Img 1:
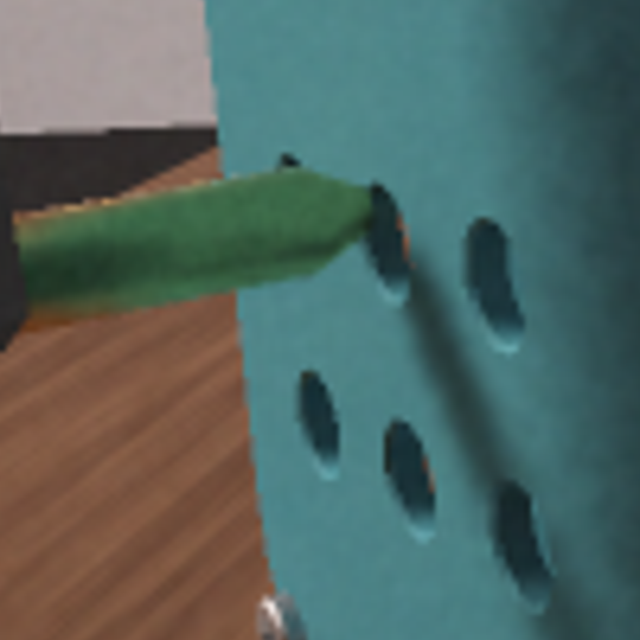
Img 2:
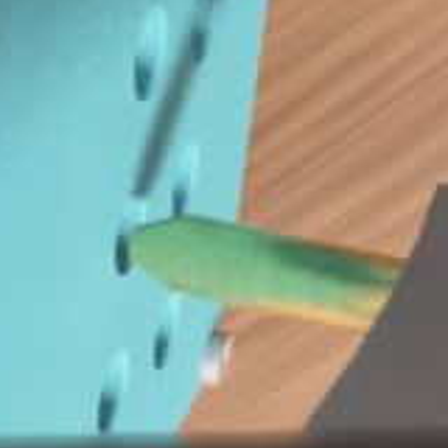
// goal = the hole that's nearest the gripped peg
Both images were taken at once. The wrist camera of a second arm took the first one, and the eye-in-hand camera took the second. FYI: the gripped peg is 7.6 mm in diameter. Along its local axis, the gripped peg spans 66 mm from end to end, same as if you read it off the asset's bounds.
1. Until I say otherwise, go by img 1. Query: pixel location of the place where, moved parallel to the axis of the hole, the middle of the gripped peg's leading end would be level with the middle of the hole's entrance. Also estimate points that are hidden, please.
[380, 206]
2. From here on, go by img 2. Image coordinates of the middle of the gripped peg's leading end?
[135, 243]
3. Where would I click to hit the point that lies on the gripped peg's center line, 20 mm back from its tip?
[343, 288]
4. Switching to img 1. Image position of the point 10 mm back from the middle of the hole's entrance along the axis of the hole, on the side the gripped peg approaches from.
[250, 271]
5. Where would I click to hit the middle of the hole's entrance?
[384, 243]
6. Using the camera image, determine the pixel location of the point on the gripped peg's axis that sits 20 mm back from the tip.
[85, 262]
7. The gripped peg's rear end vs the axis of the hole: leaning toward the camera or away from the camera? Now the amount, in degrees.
Toward, 1.4°
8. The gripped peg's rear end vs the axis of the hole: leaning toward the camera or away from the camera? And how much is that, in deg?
Toward, 1.4°
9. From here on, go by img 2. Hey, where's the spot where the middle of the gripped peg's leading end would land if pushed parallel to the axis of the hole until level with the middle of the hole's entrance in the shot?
[121, 240]
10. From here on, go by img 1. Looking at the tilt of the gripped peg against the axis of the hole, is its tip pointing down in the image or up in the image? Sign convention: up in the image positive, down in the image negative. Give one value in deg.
-0.4
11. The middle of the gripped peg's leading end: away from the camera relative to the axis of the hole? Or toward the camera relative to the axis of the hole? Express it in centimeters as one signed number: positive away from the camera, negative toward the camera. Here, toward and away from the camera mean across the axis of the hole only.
-0.06
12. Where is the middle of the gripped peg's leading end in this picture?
[363, 209]
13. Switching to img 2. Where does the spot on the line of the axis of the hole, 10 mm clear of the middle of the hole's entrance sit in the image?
[232, 254]
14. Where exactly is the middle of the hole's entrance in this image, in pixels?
[131, 231]
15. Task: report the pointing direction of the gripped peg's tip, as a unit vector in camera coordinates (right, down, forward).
[-0.97, -0.21, 0.09]
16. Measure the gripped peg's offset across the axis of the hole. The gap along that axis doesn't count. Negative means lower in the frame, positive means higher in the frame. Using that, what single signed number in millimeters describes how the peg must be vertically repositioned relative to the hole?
+1.0 mm
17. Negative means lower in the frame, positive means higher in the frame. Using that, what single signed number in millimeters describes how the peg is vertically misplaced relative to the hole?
-1.0 mm
